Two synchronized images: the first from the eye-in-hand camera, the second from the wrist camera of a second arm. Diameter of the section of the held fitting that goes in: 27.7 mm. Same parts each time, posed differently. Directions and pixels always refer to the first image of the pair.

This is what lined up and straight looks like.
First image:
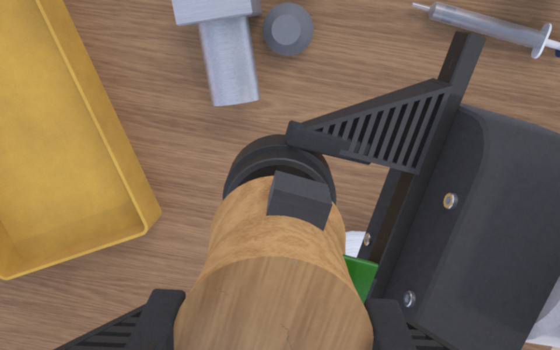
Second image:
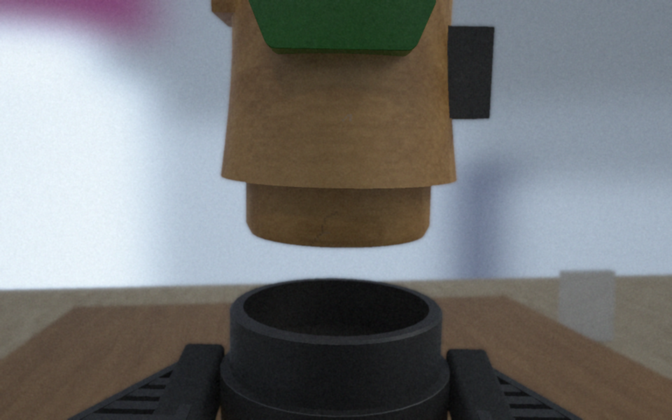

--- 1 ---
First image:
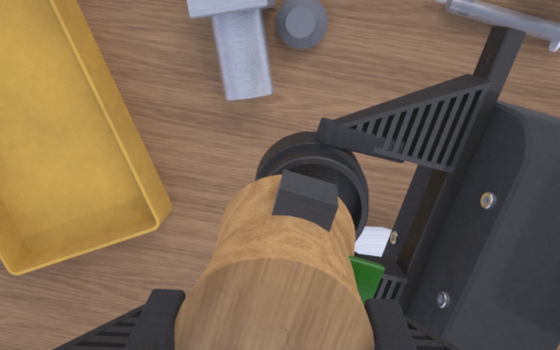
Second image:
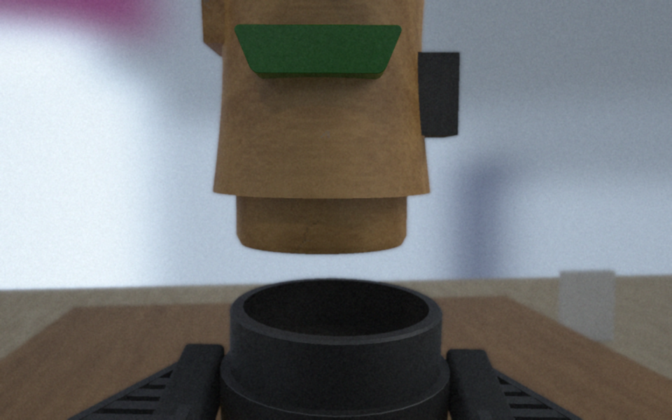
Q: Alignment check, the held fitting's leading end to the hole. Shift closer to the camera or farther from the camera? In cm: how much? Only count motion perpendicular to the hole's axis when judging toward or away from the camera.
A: Closer, 0.02 cm
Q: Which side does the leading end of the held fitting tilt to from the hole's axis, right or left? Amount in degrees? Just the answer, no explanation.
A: Right, 3°
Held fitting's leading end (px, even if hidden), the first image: [288, 225]
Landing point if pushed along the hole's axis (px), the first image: [288, 213]
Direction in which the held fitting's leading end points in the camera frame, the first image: [0.07, -0.32, 0.95]

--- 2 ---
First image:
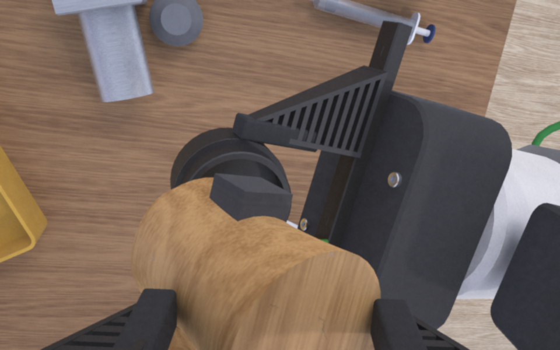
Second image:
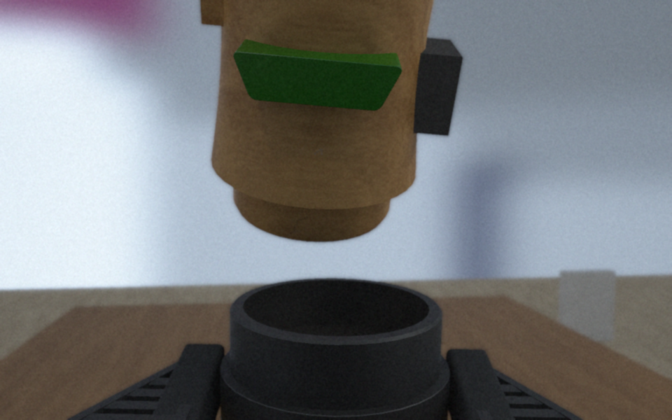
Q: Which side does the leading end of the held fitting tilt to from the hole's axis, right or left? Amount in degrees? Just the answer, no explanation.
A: Left, 19°
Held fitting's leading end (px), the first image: [186, 232]
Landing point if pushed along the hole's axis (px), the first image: [181, 212]
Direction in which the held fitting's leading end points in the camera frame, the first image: [-0.58, -0.29, 0.76]

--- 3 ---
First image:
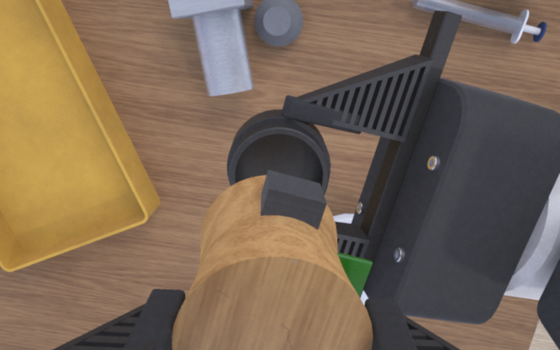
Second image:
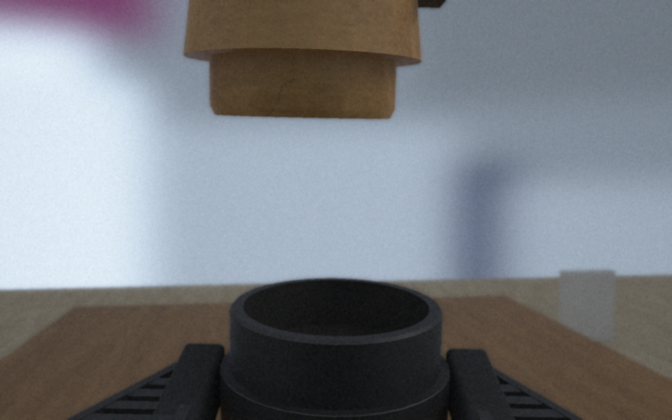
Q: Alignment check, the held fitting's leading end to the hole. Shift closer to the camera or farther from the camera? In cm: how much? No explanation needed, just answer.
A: Closer, 0.49 cm
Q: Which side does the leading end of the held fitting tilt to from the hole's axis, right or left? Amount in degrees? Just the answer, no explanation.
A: Left, 2°
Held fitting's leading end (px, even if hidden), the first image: [268, 226]
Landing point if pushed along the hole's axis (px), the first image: [269, 191]
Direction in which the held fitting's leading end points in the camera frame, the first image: [-0.04, -0.31, 0.95]

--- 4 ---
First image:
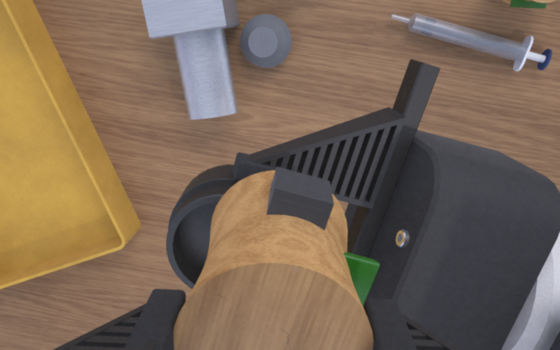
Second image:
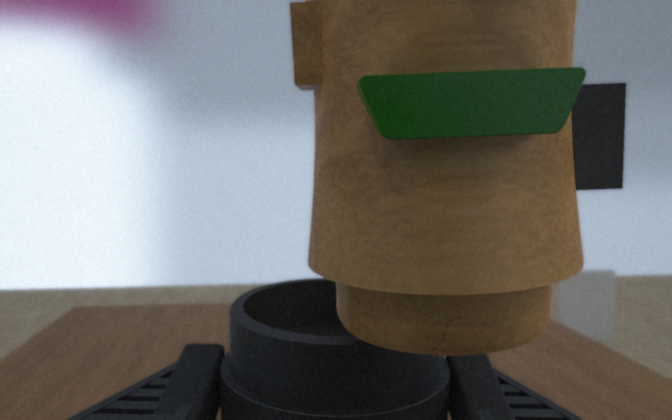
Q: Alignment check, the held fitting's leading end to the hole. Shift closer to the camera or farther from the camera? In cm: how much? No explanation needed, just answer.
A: Farther, 1.26 cm
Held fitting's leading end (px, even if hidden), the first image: [279, 219]
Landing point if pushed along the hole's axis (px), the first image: [279, 216]
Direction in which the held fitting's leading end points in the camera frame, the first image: [0.02, -0.36, 0.93]
